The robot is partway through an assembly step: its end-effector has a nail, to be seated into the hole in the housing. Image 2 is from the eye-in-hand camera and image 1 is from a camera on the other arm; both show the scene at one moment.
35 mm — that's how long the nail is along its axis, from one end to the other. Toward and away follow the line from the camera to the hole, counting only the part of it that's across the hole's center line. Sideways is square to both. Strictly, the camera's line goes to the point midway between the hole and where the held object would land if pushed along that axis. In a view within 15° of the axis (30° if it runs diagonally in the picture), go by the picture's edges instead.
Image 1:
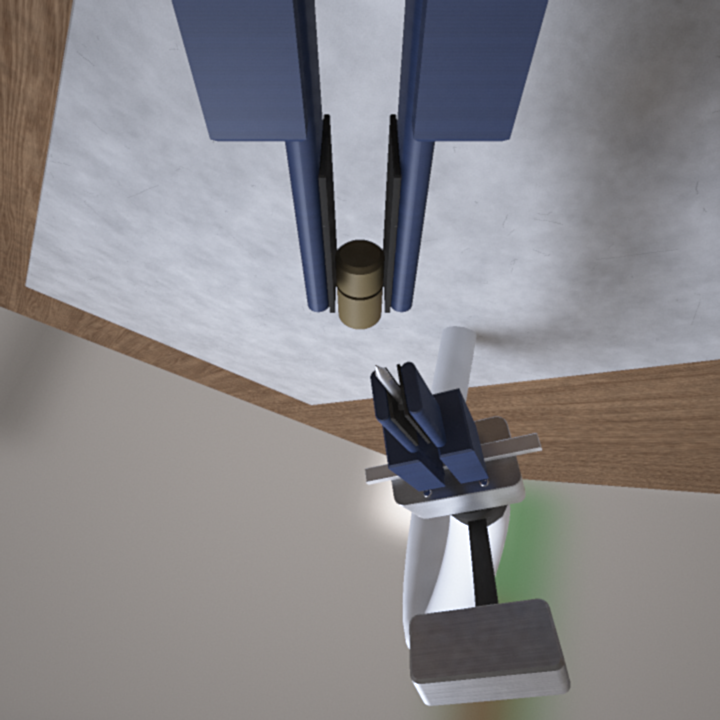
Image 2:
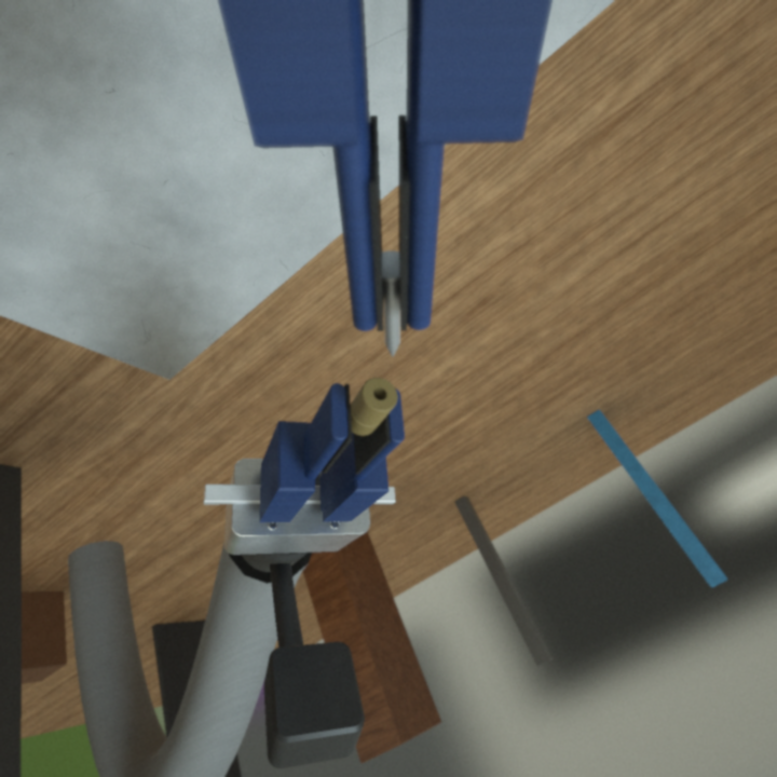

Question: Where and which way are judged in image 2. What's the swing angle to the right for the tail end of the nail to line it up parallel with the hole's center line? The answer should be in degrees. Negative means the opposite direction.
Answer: 20.7
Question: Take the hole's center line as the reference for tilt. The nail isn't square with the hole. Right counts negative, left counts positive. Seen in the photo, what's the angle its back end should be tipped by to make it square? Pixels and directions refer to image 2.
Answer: -20.7°
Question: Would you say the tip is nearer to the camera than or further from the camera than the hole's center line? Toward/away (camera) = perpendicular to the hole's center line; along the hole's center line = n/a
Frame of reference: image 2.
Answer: nearer
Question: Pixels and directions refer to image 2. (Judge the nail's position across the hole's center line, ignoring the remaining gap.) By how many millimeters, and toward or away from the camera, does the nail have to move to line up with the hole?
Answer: 3.9 mm away from the camera.
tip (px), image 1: (375, 365)
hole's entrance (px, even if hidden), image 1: (359, 313)
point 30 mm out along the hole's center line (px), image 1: (359, 368)
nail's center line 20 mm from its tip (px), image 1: (392, 386)
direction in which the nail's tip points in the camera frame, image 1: [-0.34, -0.41, -0.85]
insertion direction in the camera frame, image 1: [0.00, -0.56, -0.83]
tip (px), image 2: (392, 355)
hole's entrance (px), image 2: (380, 393)
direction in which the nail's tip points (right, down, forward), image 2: [0.02, 0.55, 0.84]
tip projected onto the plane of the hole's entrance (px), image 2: (365, 395)
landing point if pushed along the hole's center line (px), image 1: (378, 315)
